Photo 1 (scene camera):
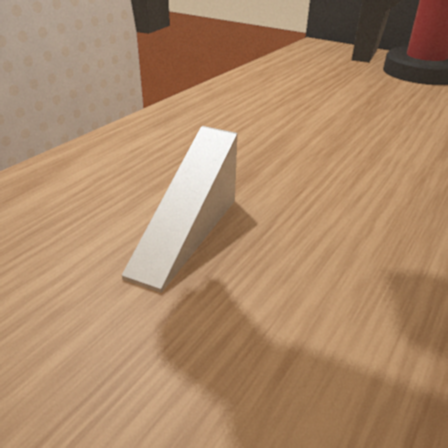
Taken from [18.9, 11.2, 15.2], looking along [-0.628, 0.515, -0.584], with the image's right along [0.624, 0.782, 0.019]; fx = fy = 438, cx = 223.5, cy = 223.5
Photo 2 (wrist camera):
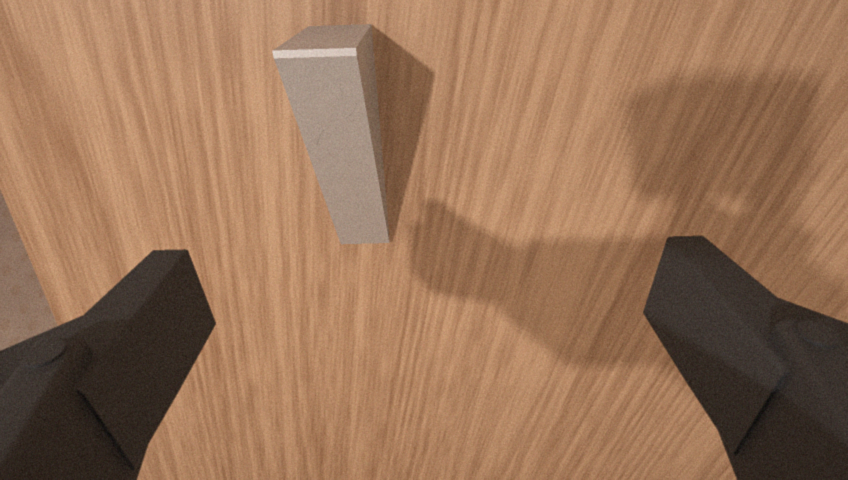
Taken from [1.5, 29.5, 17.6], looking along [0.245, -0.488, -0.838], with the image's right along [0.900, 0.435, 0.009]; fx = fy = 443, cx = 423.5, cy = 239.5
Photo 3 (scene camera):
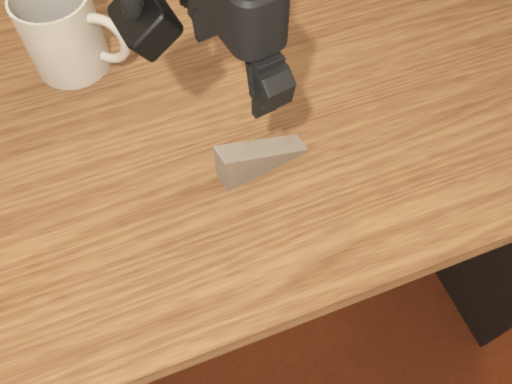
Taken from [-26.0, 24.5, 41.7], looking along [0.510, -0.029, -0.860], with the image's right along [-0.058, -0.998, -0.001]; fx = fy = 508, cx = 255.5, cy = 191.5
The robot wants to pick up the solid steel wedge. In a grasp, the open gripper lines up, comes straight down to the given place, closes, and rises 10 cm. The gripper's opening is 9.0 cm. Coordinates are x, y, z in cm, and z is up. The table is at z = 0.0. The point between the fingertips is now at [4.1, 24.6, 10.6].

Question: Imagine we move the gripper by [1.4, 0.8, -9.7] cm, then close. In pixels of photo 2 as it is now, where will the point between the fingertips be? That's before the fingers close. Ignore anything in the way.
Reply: [467, 120]

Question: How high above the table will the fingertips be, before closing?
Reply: 1.0 cm

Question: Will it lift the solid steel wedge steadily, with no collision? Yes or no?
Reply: No

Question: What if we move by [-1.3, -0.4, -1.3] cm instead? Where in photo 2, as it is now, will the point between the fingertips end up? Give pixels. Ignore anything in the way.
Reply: [365, 237]

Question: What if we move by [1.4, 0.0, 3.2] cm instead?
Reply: [517, 450]

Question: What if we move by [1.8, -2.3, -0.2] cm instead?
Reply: [452, 372]

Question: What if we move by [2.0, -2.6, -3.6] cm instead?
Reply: [446, 293]

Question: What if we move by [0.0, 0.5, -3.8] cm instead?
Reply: [433, 181]

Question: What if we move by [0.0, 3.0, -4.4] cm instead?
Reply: [477, 87]
